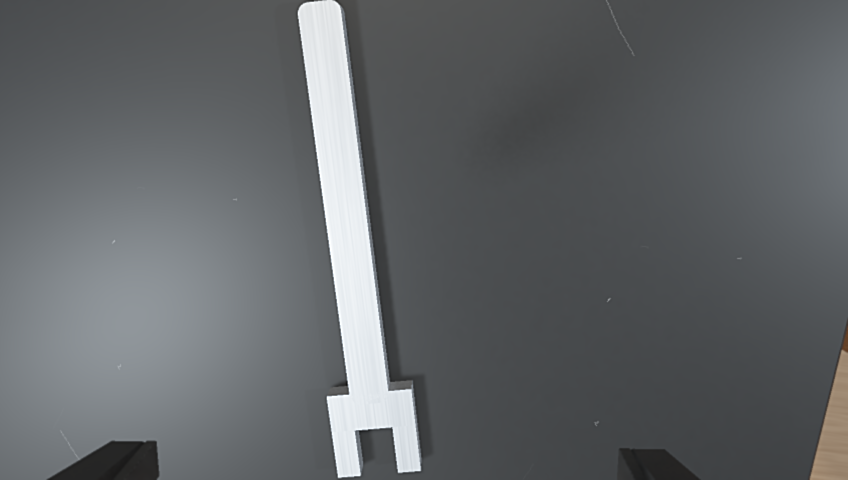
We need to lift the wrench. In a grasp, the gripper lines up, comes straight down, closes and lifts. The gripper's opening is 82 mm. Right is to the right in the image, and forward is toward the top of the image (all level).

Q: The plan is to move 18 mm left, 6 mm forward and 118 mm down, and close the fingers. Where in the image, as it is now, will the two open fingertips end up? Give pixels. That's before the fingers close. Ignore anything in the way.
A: (243, 268) and (482, 270)

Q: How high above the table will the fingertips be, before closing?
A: 4 mm

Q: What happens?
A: It's held firmly, and lifts cleanly.
